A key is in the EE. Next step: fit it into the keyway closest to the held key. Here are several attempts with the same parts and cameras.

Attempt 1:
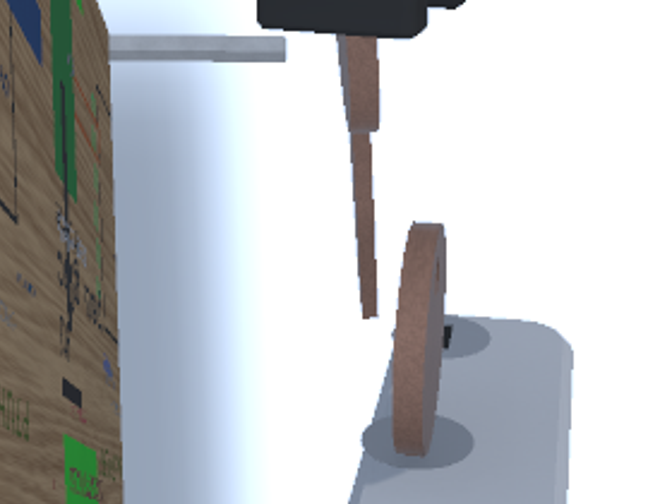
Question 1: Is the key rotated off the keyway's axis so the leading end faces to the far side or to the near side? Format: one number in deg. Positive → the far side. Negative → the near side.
16
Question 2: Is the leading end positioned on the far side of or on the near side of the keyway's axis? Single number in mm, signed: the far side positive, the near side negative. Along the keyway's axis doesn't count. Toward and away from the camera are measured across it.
3.5
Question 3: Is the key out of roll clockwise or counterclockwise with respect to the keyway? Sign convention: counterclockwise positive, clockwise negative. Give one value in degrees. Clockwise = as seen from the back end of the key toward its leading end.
13
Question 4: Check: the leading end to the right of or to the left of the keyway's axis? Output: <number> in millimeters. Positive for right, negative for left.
-9.2
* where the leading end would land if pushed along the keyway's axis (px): (369, 322)

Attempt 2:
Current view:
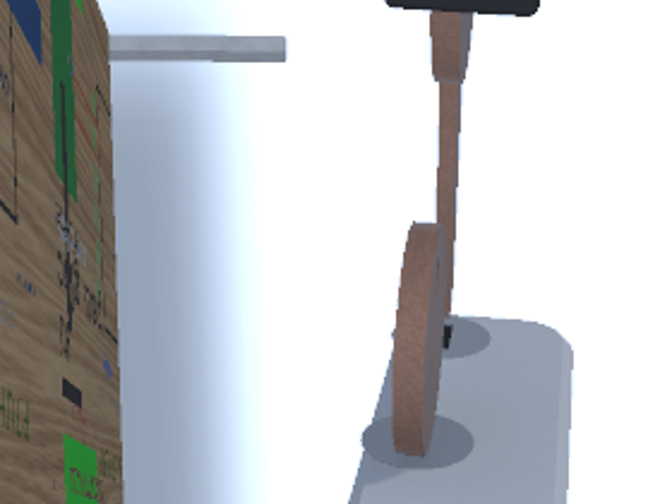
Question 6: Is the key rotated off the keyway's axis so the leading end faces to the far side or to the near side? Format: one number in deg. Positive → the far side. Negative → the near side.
0
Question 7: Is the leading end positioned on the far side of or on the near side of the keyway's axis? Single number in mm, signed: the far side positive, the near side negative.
0.0
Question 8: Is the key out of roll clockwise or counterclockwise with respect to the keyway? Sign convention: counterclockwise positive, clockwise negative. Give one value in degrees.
0
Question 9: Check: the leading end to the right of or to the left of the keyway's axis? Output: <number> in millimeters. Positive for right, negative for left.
0.0
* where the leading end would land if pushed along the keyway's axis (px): (441, 336)

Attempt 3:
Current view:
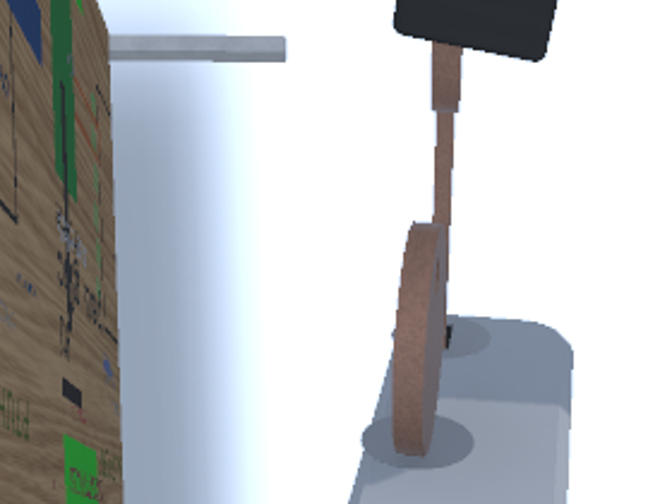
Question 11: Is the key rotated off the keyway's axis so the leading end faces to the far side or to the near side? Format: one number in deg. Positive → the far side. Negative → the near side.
-1
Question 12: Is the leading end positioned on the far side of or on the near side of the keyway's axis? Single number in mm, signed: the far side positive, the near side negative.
-3.8
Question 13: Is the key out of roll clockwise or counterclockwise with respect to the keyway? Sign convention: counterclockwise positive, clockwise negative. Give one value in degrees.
4
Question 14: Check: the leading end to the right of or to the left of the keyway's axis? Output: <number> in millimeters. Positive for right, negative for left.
-0.5
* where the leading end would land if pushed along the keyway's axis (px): (436, 349)

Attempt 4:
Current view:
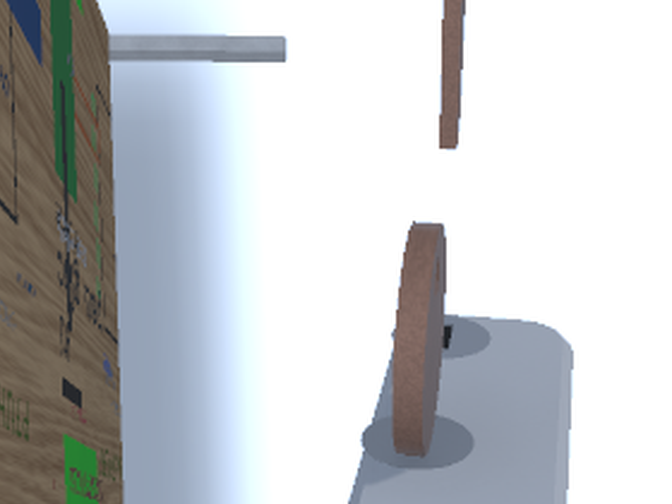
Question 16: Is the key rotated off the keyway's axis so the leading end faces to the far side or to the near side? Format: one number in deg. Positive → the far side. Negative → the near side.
0
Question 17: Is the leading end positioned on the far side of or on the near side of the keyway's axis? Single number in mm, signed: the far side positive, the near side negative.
0.0
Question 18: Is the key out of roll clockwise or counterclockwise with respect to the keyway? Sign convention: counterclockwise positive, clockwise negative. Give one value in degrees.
0
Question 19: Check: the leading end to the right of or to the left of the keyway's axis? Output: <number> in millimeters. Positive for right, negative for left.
-0.1
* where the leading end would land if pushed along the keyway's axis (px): (440, 336)

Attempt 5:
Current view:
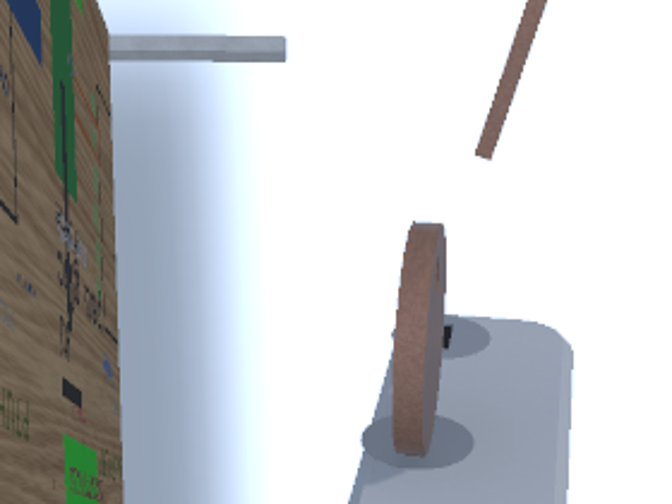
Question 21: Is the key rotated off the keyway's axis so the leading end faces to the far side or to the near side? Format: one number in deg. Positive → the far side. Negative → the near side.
-11
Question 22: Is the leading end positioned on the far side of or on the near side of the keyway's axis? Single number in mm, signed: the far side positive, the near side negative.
0.8
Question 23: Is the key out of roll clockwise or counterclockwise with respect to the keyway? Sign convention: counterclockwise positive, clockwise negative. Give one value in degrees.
-2
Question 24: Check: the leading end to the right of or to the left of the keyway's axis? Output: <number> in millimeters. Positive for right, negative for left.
4.1
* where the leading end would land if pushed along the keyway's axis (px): (472, 335)

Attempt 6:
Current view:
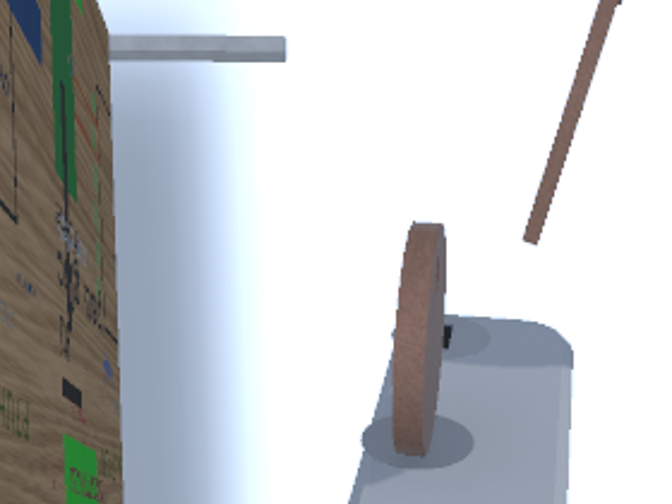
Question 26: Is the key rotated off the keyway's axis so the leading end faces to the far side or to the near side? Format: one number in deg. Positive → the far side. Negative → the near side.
-13
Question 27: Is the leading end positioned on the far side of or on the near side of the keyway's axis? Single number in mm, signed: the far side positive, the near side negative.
4.2
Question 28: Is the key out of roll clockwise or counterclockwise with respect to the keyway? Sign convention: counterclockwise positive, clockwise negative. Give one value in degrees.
-2
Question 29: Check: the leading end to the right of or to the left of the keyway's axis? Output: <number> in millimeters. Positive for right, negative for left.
10.5
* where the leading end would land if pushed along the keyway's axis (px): (523, 327)
